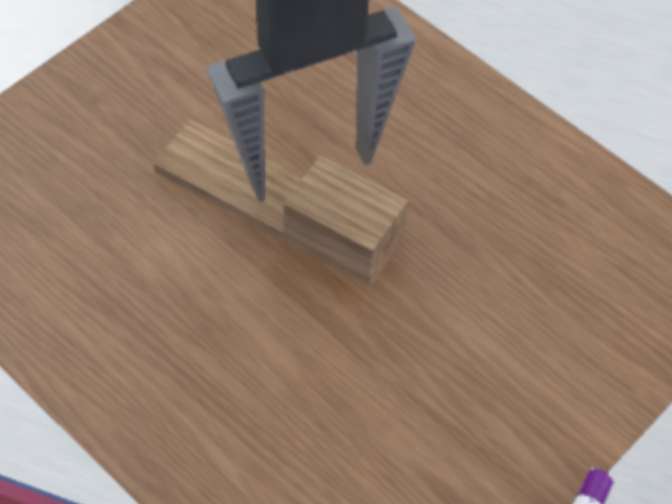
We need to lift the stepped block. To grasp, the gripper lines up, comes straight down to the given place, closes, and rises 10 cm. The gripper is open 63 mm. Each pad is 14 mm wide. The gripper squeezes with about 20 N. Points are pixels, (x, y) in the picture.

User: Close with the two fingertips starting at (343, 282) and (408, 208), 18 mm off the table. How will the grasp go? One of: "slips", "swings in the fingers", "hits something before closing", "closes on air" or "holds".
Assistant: holds
